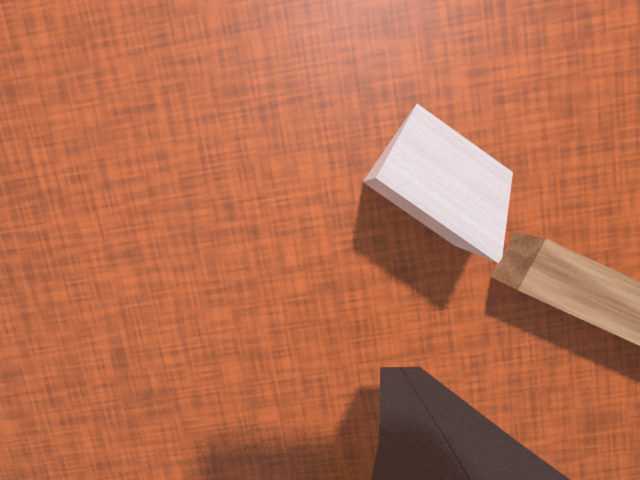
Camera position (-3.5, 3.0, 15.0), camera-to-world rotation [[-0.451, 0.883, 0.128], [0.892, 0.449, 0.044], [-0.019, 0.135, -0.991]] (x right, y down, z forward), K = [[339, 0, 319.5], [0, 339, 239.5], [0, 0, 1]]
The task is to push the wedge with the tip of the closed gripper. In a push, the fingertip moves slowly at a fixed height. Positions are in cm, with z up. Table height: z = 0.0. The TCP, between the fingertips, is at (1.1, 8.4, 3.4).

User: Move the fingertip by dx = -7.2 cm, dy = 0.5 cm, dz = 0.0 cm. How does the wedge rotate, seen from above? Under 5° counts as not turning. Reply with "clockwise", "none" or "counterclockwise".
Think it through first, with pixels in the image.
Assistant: The push goes from (399, 375) to (514, 204).
In the image, it goes mostly up.
The center of mass is at (437, 187). Projected to the push's height, it's at (457, 186).
The push's line passes right of the center of mass.
Pushing up, right of the center of mass, turns it counterclockwise.
Answer: counterclockwise

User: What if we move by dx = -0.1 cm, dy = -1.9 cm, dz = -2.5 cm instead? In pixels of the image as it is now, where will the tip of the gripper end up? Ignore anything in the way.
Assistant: (348, 324)

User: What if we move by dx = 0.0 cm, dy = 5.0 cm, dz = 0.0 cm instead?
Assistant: (517, 433)

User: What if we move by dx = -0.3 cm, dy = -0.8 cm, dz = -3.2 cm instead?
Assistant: (371, 324)

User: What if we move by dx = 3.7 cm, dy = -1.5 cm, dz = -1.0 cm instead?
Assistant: (317, 423)
